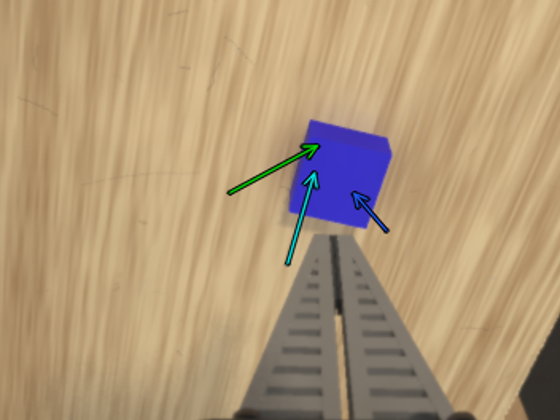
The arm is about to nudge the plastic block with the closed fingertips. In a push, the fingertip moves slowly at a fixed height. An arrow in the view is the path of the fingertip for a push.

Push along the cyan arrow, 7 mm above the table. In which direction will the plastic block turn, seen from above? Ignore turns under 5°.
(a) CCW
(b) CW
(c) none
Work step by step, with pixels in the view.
The push goes from (287, 263) to (314, 173).
In the view, it goes mostly up.
The center of mass is at (338, 174).
The push's line passes left of the center of mass.
Pushing up, left of the center of mass, turns it clockwise.
Answer: b
